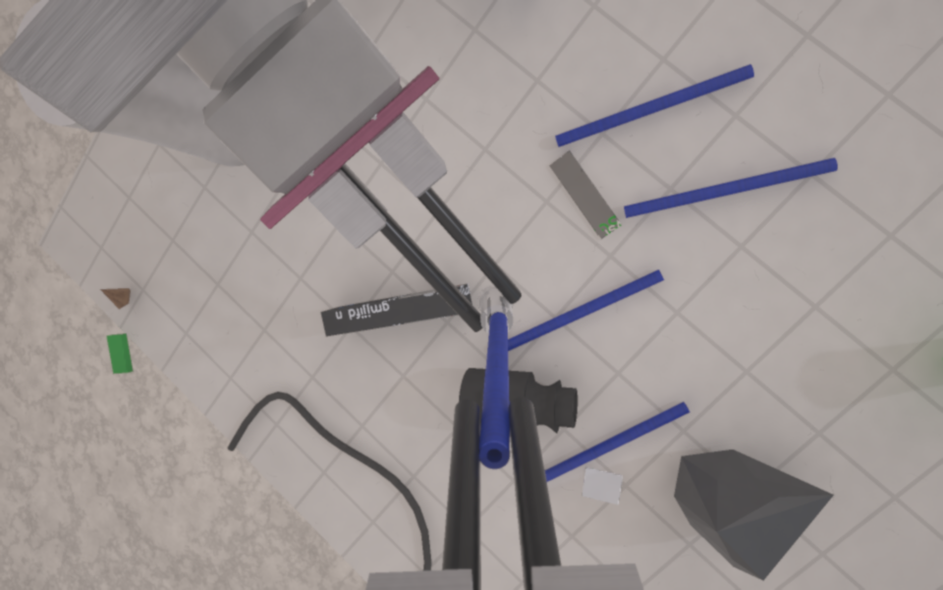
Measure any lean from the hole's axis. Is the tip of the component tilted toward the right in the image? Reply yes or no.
yes
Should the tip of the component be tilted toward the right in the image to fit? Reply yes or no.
no
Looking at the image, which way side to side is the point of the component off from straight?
Right
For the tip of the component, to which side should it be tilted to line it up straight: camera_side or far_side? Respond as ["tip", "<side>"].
["tip", "camera_side"]
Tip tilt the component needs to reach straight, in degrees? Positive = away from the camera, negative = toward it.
-2.8°
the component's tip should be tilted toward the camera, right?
yes
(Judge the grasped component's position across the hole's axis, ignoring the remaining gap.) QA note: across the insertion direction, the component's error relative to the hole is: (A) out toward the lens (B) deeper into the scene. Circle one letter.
A
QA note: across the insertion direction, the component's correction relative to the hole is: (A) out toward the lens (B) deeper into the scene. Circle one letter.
B
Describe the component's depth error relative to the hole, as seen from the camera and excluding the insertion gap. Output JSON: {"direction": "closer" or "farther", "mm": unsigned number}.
{"direction": "closer", "mm": 2.8}
